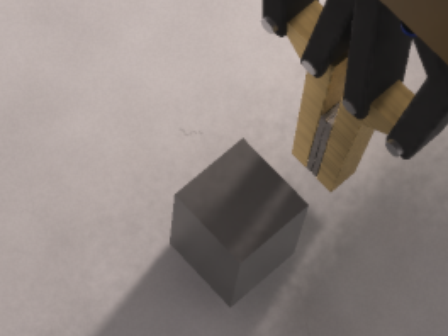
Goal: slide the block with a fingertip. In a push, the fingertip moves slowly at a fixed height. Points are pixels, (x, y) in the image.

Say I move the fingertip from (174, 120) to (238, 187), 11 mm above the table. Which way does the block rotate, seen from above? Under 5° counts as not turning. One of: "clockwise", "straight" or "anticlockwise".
clockwise
